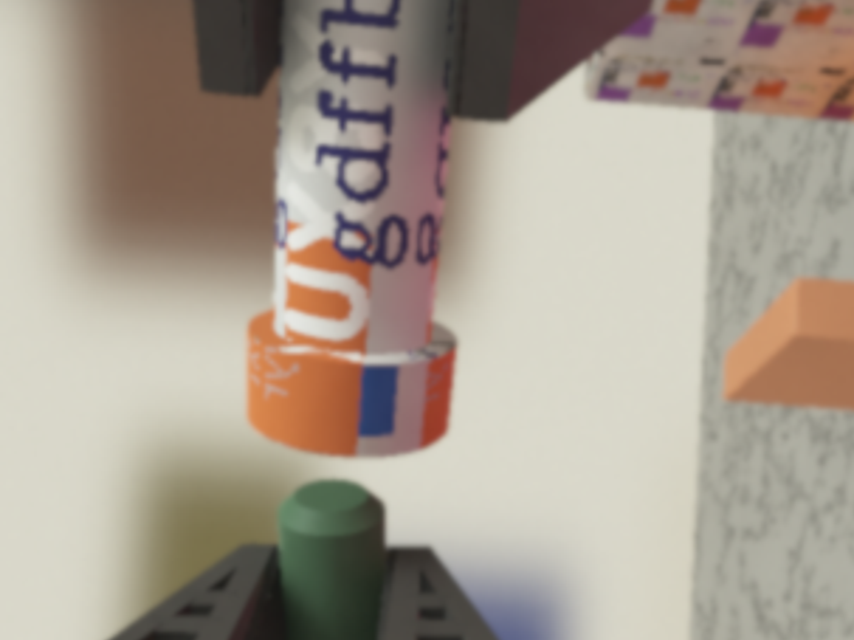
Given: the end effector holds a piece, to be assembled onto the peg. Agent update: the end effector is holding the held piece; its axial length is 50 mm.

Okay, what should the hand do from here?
Tilt the piece's rear end 5° to the left, pivoting on its leading end. Shift the piece 2 mm to the left and 4 mm further from the camera. Then slide it straight on.
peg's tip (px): [331, 494]
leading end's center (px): [348, 420]
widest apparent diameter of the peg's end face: 75 px
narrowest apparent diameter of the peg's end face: 33 px
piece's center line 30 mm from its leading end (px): [368, 55]
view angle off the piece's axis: 70°
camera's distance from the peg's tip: 10.1 cm
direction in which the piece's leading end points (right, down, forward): [-0.09, 0.88, 0.46]
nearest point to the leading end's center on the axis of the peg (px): [327, 406]
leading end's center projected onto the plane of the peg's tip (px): [351, 511]
